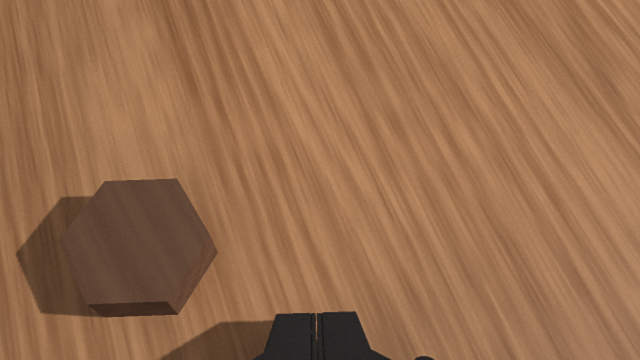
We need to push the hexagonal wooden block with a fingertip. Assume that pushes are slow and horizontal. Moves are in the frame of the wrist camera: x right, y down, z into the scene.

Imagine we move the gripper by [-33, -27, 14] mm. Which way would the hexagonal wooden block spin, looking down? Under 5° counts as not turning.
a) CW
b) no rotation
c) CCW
c
